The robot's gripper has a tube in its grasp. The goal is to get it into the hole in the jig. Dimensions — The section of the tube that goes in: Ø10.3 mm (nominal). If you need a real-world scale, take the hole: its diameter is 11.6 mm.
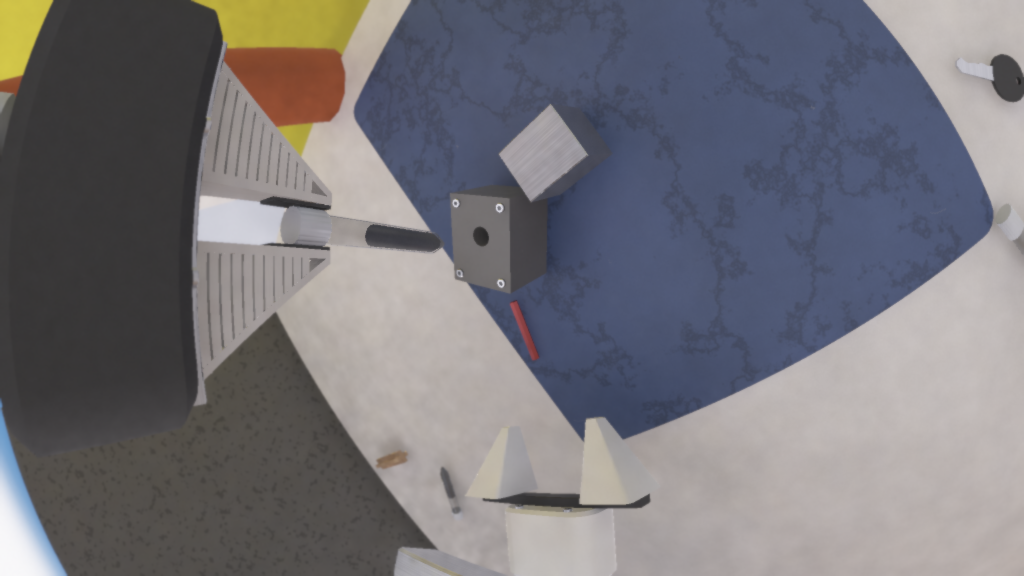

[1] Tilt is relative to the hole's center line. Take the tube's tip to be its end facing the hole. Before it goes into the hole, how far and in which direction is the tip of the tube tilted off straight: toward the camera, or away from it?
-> 15° away from the camera
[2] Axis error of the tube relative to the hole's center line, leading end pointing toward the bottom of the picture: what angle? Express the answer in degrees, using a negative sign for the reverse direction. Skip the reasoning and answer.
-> 15
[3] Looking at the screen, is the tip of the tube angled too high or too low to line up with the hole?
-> Too low
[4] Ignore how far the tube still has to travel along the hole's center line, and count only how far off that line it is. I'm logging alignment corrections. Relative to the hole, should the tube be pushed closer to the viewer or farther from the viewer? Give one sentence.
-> It should be pushed farther from the viewer.
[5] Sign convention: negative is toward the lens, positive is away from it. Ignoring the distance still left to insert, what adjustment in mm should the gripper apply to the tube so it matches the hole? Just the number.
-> 8.6
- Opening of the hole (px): [480, 236]
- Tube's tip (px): [442, 244]
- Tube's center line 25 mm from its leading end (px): [409, 240]
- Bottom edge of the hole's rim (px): [484, 246]
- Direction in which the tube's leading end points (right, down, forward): [0.42, -0.02, 0.91]
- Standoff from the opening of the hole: 38.2 mm
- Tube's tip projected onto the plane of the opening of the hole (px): [490, 228]
